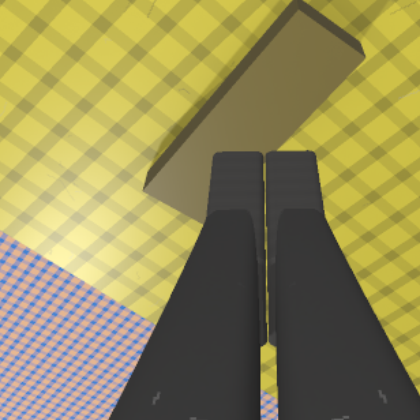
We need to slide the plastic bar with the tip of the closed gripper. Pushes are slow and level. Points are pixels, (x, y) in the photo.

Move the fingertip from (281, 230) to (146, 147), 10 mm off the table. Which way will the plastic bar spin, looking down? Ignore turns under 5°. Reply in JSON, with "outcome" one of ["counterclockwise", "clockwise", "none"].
{"outcome": "clockwise"}
